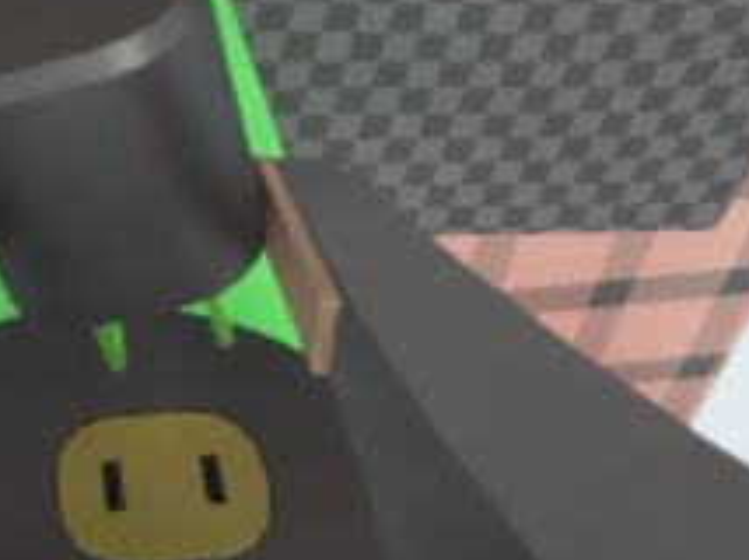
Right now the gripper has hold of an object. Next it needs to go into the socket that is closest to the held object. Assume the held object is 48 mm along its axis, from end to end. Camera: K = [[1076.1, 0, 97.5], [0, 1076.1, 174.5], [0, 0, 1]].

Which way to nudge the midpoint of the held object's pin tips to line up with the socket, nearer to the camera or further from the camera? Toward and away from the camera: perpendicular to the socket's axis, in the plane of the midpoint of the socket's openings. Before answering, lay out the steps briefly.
Leading end at [170, 338], socket at [163, 482]
Gap along the axis ≈ 22.4 mm
Pushed straight in, it lands at [158, 450]
Its miss has a component of 30.5 px further from the camera
Scale that way ≈ 6.67 px/mm
Offset = 30.5 / 6.67 = 4.6 mm
So: Nearer
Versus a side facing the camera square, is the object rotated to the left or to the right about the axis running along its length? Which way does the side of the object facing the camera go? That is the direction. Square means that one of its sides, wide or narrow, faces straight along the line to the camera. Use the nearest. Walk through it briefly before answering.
Across its leading end, its midline runs from [111, 351] to [230, 324]
Square to the camera, that would run from [113, 359] to [227, 316]
So it's rolled about 11° to the left
So: Left
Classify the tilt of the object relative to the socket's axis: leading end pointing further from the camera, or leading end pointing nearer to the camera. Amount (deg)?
Further, 4°
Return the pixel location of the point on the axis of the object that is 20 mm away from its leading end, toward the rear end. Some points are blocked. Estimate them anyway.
[125, 222]
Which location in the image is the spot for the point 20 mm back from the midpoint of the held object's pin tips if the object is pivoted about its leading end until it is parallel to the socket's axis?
[183, 212]
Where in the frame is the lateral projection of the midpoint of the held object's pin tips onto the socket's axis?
[176, 369]
